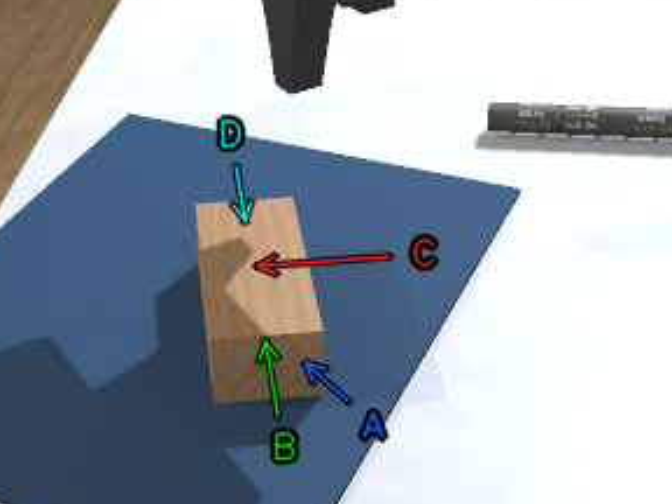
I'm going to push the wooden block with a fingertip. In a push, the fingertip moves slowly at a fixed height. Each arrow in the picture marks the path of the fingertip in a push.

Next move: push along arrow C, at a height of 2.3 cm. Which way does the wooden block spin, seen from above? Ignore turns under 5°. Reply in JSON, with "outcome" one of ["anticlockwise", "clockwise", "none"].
{"outcome": "anticlockwise"}
